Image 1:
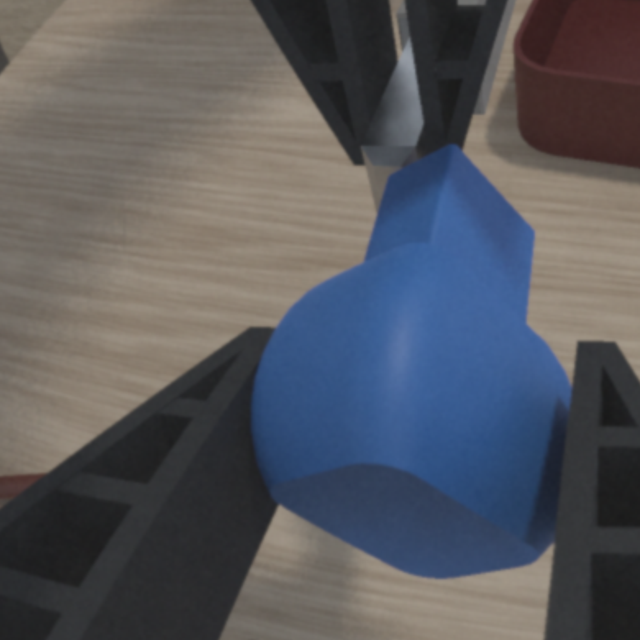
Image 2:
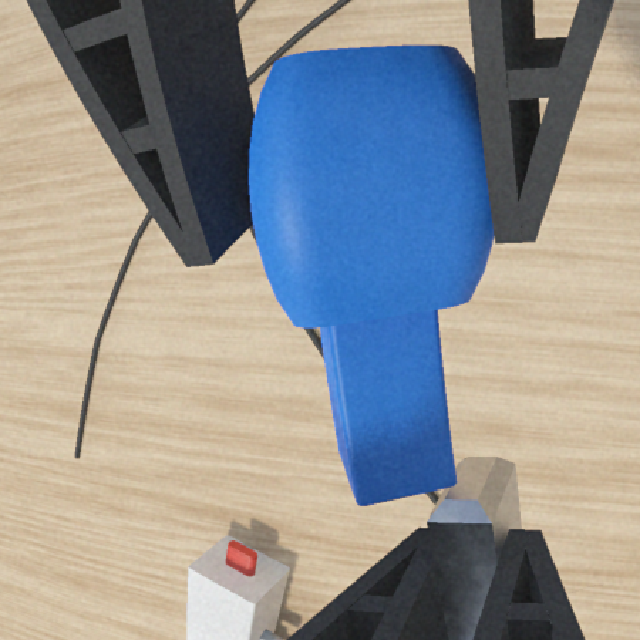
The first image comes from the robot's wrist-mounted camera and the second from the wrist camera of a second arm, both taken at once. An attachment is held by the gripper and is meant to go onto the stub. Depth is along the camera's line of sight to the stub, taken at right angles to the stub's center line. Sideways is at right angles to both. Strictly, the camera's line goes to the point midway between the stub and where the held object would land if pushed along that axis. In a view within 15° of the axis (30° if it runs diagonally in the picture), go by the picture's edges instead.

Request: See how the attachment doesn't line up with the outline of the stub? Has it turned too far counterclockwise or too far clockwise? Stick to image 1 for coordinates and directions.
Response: counterclockwise

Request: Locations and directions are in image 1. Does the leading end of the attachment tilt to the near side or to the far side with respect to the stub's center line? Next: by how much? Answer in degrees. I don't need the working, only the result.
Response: Near side, 3 degrees

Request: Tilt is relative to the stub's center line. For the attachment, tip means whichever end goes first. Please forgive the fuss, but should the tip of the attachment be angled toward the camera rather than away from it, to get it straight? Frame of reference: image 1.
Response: No

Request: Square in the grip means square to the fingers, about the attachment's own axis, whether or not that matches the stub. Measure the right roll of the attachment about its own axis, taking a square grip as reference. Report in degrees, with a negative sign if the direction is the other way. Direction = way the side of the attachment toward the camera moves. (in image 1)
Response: -30

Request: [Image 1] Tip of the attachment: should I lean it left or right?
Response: Right.

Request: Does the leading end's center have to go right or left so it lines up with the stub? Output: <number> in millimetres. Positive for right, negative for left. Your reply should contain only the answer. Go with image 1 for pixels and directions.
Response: -9.8

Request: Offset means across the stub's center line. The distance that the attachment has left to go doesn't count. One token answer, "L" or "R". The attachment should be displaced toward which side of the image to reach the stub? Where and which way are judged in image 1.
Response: L
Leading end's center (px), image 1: (463, 204)
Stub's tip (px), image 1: (393, 198)
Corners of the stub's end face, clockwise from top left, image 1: (373, 166), (400, 166), (413, 228), (387, 228)
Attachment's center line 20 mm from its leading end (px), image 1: (442, 315)
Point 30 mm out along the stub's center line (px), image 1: (341, 360)
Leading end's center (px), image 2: (393, 468)
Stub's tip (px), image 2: (471, 476)
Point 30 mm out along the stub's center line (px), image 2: (449, 236)
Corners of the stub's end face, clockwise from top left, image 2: (467, 456), (496, 456), (477, 500), (444, 499)
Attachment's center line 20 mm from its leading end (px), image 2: (372, 314)
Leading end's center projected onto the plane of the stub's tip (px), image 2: (394, 475)
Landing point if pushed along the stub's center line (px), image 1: (464, 199)

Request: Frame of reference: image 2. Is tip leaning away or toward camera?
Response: toward

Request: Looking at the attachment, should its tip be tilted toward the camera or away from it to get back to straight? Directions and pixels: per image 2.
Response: away
